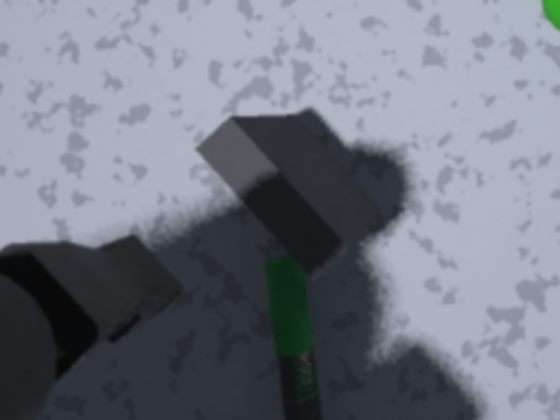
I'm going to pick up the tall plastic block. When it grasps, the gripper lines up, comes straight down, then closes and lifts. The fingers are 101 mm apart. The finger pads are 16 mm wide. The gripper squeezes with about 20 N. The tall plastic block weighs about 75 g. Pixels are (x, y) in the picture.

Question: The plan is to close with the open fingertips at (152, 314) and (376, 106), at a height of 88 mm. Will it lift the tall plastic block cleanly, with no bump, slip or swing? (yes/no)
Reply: no
